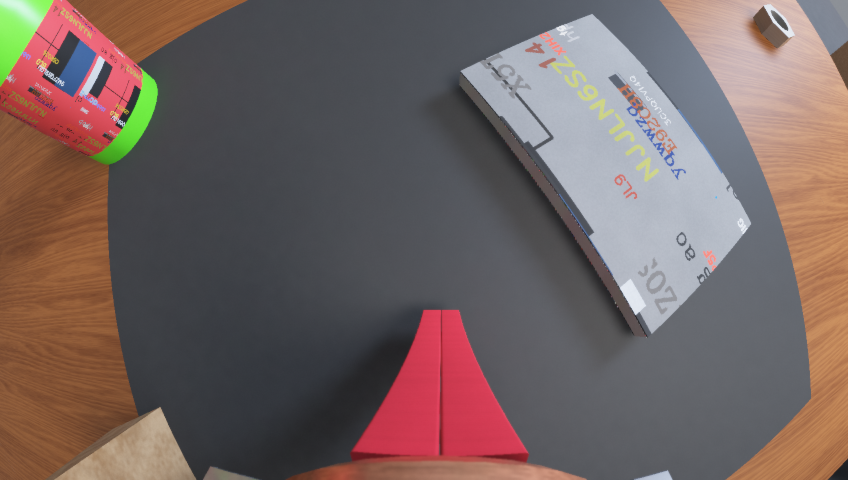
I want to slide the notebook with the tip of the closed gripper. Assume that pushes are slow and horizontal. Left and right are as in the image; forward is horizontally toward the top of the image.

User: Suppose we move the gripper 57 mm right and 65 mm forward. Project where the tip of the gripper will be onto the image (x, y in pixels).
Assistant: (579, 149)

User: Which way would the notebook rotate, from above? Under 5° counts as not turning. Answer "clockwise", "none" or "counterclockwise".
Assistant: clockwise
